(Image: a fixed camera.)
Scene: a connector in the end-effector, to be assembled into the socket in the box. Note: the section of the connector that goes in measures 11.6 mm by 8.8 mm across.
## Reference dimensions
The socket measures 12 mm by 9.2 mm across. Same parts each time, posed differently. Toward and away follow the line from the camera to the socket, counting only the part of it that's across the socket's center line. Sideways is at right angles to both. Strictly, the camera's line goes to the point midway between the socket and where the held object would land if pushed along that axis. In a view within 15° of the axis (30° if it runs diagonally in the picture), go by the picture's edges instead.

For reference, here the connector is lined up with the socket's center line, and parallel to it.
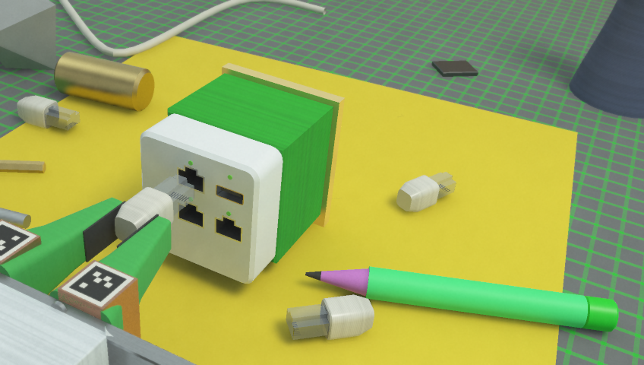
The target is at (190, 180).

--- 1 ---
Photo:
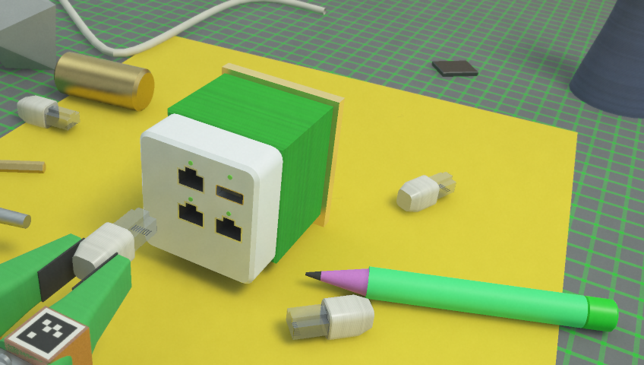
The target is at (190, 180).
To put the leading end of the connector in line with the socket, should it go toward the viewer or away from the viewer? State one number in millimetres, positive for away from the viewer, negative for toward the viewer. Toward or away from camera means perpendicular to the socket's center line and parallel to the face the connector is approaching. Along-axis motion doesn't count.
-9.2
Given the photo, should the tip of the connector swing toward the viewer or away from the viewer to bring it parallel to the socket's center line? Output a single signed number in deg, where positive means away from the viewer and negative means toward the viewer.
-1
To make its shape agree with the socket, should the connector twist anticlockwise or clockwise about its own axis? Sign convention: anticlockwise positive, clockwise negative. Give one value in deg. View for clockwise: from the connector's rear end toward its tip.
1
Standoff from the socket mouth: 23.8 mm

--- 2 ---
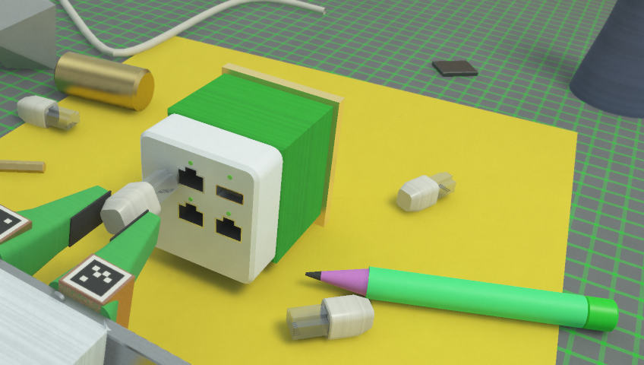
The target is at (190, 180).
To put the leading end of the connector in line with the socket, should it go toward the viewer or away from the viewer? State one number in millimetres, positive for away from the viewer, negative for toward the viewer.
-10.3
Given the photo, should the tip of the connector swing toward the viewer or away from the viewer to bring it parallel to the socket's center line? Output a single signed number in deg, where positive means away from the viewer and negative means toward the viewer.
-3
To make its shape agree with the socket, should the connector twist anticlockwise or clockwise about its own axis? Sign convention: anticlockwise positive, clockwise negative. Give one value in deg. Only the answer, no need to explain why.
-23
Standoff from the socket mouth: 1.5 mm

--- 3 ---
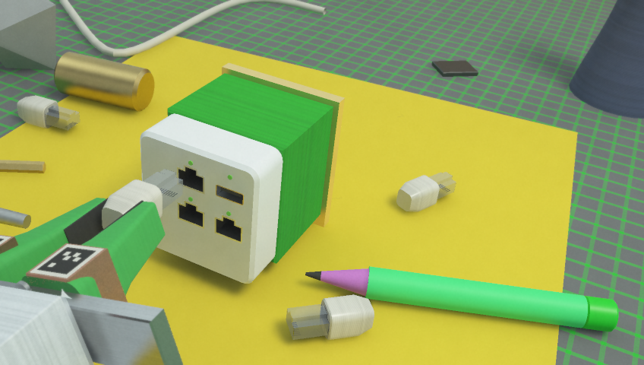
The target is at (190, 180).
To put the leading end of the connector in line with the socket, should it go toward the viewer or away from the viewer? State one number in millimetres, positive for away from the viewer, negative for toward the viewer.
4.1
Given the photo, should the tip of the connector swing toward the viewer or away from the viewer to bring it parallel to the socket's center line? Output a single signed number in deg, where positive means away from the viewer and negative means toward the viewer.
-5
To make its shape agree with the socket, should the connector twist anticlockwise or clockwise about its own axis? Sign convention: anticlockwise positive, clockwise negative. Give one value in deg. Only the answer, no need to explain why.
-2
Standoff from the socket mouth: 13.1 mm
